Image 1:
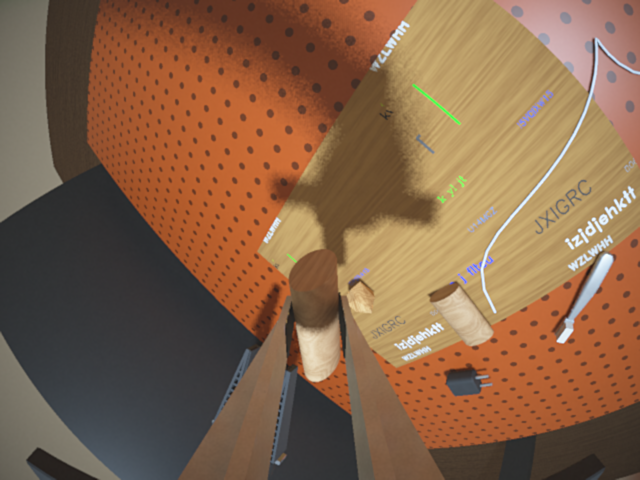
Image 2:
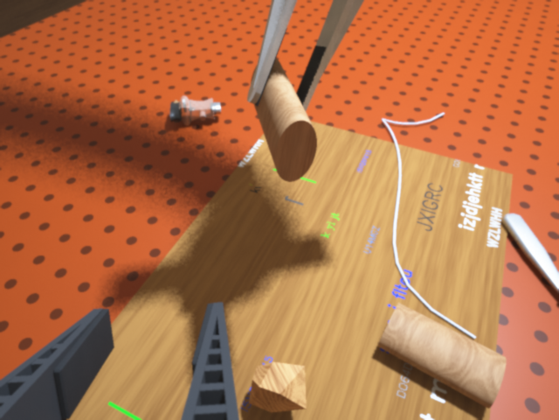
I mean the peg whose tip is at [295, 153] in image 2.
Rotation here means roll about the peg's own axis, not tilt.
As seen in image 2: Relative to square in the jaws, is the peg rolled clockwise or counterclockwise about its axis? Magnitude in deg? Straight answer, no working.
21° counterclockwise

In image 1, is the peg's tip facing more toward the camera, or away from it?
Away

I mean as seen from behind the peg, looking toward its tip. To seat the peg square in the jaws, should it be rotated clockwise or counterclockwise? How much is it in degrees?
21° counterclockwise
